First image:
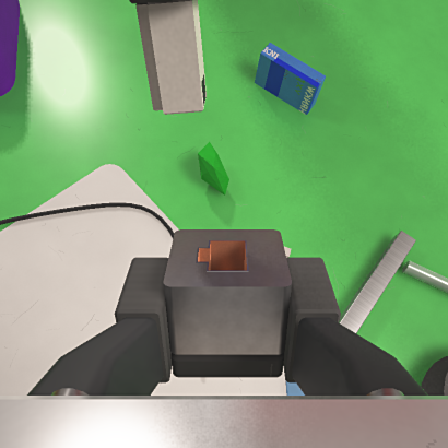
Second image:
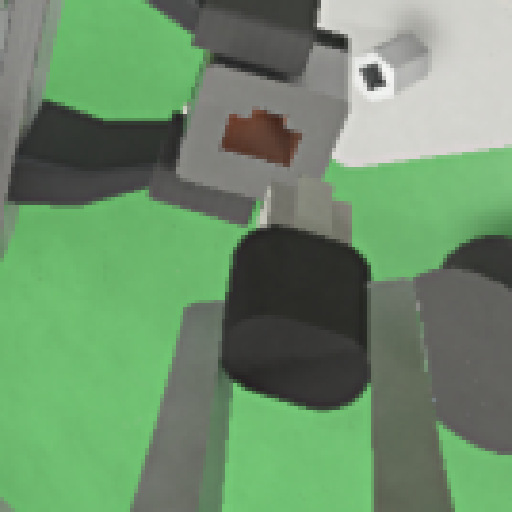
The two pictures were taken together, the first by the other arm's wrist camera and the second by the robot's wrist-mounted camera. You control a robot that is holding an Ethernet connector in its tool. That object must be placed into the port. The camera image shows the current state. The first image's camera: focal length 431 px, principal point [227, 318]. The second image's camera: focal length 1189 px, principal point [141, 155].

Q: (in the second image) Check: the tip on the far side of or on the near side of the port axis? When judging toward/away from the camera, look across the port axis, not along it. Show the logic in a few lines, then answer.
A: The second image: tip at [304, 209], port at [260, 140]
The first image: tip at [186, 105], port at [227, 254]
Let g be the gap along the axis, d the offset away from the second image's camera, and s the offset to the right in the second image
s ≈ 7.4 mm
In the second image it looks 9.3 mm out along the axis: 0.54 g + 0.84 d - 0.03 s = 9.3
In the first image it looks 25.9 mm out along the axis: 0.88 g + 0.11 d + 0.46 s = 25.9
Solving: g = 26.3 mm, d = -5.5 mm
So: near side
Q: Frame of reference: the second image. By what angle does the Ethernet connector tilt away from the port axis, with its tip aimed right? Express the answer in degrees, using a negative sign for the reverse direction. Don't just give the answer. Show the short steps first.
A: Tip at [304, 209]
30 mm back along its center line: [296, 338]
If it were straight, that would be at [298, 353]
The difference has a component of 2.6 px left
At about 8.32 px/mm, that's 2.6 / 8.32 = 0.3 mm
Its tail end leans asin(0.3 / 30) = 1° that way, so its tip points right
So: 1
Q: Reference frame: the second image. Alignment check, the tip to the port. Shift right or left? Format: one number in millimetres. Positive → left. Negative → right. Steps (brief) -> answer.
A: Tip at [304, 209], port at [260, 140]
Gap along the axis ≈ 26.2 mm
Pushed straight in, it lands at [308, 114]
Its miss has a component of 45.7 px right
Scale that way ≈ 6.2 px/mm
Offset = 45.7 / 6.2 = 7.4 mm
So: 7.4
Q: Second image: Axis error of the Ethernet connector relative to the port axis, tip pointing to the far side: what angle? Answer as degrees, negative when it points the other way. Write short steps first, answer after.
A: If it were straight, the Ethernet connector would be seen about 36° from end-on
It's seen about 32° from end-on
Its tail end leans 36 - 32 = 4° to the near side, so its tip points to the far side
So: 4
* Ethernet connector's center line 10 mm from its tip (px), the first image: [178, 37]
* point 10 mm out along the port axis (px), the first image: [227, 207]
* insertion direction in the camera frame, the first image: [0.00, 0.81, 0.59]
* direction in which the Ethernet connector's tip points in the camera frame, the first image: [0.07, 0.79, 0.61]
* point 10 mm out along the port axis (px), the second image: [257, 174]
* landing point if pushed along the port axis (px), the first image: [193, 241]
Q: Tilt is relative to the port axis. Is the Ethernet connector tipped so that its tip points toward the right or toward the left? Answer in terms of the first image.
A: Its tip points toward the right.
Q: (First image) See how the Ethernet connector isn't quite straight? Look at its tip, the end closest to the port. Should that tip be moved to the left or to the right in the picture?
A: Left
